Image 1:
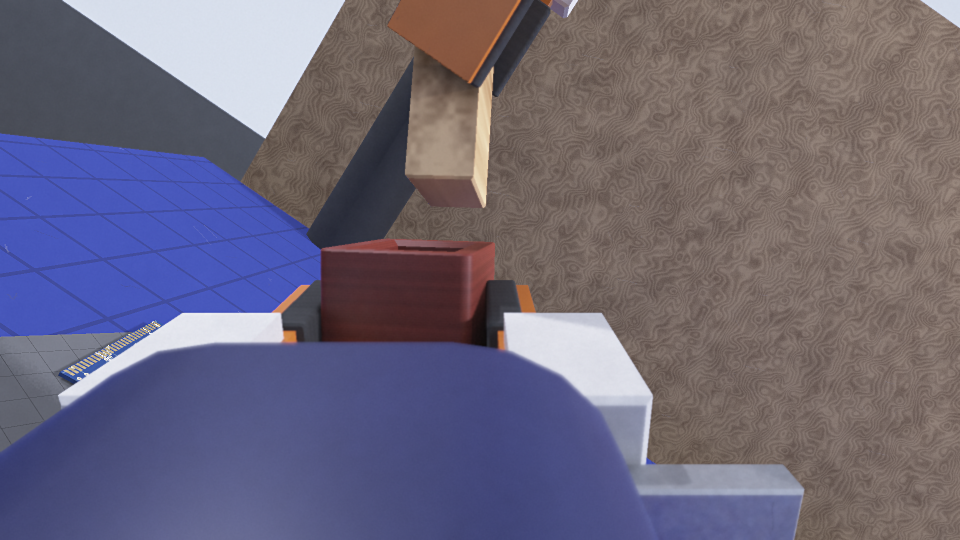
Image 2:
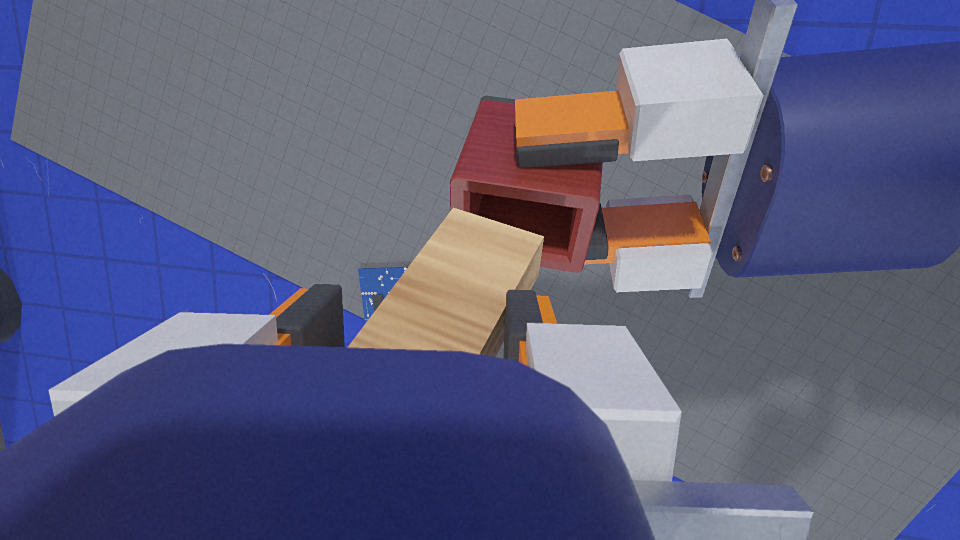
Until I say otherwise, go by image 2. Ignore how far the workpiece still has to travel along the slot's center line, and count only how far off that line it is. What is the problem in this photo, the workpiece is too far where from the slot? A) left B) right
A
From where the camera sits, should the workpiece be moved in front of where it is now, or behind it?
behind
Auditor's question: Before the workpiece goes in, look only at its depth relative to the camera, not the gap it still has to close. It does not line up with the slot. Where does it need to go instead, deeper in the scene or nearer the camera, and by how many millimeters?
Deeper in the scene, 5.7 mm
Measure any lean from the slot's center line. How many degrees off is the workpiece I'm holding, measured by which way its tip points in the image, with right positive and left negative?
13.4°
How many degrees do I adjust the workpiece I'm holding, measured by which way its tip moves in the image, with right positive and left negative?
-13.4°
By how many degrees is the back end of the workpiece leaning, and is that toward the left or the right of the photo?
13.4°, toward the left.
